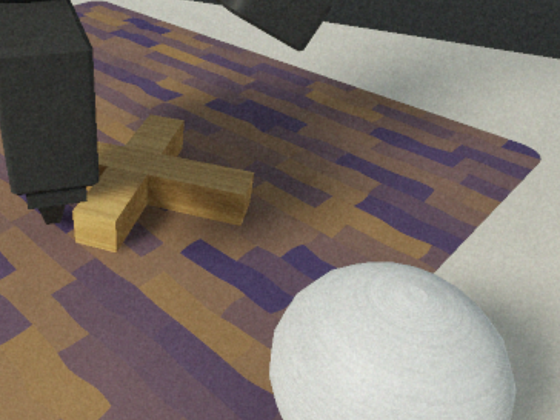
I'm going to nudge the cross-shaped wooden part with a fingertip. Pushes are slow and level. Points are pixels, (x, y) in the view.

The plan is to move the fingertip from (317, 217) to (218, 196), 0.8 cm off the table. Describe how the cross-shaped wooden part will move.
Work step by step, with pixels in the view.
In the view, it goes mostly left.
The center of mass is at (135, 175).
The push's line passes through the center of mass.
Pushing left, through the center of mass, slides it with almost no turn.
Answer: It slides along with almost no turn.
